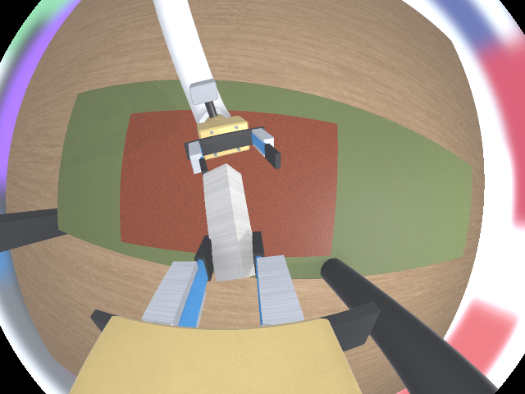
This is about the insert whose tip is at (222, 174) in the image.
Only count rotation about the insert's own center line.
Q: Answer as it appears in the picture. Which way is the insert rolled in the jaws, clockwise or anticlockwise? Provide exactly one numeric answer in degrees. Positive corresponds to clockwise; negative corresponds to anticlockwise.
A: -24.5
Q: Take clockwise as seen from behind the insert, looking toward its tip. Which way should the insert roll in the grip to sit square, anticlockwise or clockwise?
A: clockwise
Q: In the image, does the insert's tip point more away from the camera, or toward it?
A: away
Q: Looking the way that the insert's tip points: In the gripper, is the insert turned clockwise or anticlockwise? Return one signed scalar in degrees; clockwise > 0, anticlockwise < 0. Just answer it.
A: -24.5
